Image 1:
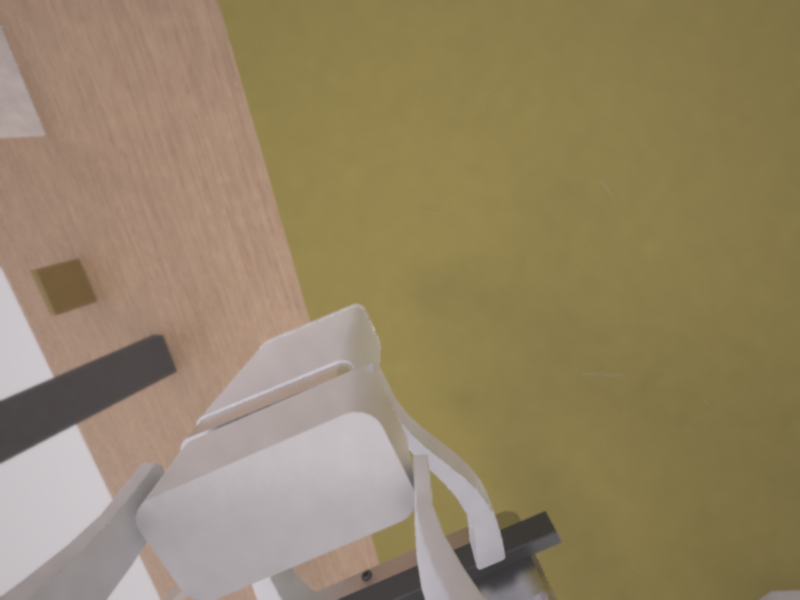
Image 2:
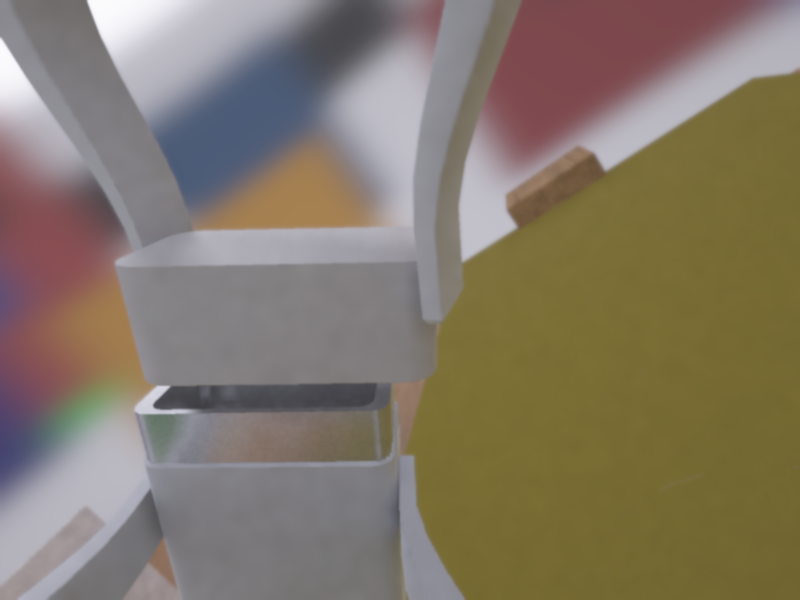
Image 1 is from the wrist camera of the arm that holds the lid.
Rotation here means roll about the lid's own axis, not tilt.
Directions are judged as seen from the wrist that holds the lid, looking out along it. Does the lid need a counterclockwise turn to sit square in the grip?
No
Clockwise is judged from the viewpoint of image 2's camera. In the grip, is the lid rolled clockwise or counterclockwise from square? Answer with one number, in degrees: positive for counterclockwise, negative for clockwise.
22
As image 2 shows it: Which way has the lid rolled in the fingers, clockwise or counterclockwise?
Counterclockwise
